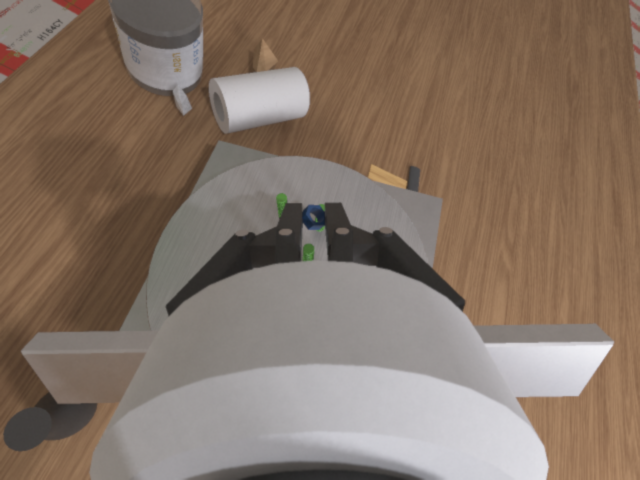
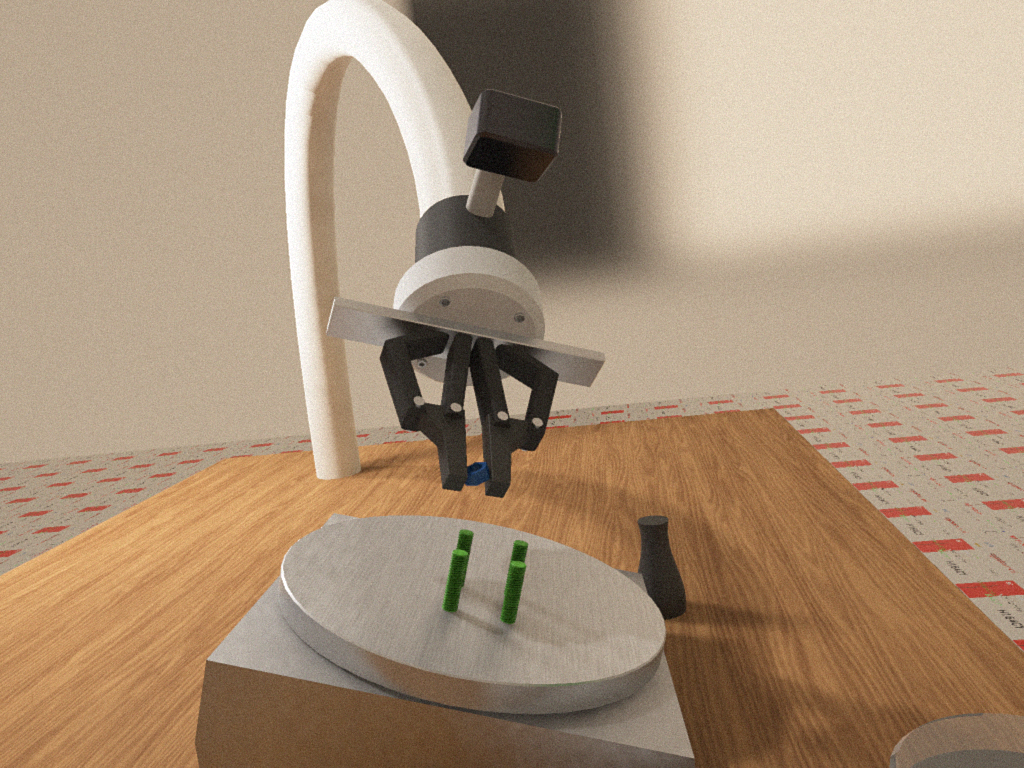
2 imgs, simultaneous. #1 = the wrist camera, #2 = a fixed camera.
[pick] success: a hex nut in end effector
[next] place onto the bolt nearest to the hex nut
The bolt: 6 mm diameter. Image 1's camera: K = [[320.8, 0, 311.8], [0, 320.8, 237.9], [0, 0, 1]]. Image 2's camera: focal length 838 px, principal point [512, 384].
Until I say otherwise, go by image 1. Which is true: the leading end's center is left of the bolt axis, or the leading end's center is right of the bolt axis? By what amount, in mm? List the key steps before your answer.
Leading end at [310, 220], bolt at [308, 248]
Gap along the axis ≈ 22.9 mm
Pushed straight on, it lands at [309, 240]
Its miss has a component of 0.2 px right
Scale that way ≈ 2.02 px/mm
Offset = 0.2 / 2.02 = 0.1 mm
Final answer: 0.1 mm right
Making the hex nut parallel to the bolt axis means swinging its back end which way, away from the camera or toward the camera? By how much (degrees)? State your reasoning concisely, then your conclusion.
Leading end at [310, 220]
10 mm back along its center line: [323, 209]
If it were straight, that would be at [311, 208]
The difference has a component of 1.5 px away from the camera
At about 2.17 px/mm, that's 1.5 / 2.17 = 0.7 mm
Its back end leans asin(0.7 / 10) = 4° that way, so its leading end points toward the camera
Final answer: 4 deg toward
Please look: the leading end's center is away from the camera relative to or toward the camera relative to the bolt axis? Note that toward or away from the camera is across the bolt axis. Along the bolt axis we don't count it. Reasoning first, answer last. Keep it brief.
Image 1: leading end at [310, 220], bolt at [308, 248]
Image 2: leading end at [478, 479], bolt at [466, 531]
Let g be the gap along the axis, d the offset away from image 1's camera, and s the offset to the right in image 1
s ≈ 0.1 mm
In image 1 it looks 12.3 mm out along the axis: 0.37 g + 0.93 d = 12.3
In image 2 it looks 20.3 mm out along the axis: 0.95 g - 0.32 d - 0.06 s = 20.3
Solving: g = 22.8 mm, d = 4.2 mm
Final answer: Away
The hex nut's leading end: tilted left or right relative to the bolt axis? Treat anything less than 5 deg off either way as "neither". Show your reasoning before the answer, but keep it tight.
Leading end at [310, 220]
10 mm back along its center line: [323, 209]
If it were straight, that would be at [311, 208]
The difference has a component of 12.3 px right
At about 2.47 px/mm, that's 12.3 / 2.47 = 5.0 mm
Its back end leans asin(5.0 / 10) = 30° that way, so its leading end points left
Final answer: Left
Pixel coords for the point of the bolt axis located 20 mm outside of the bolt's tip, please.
[309, 231]
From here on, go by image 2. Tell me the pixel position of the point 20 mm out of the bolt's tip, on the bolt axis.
[475, 483]
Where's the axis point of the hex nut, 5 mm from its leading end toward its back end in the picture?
[474, 468]
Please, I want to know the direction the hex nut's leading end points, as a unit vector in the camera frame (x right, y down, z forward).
[0.31, 0.90, 0.30]
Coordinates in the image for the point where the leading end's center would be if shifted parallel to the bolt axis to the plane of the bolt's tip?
[467, 535]
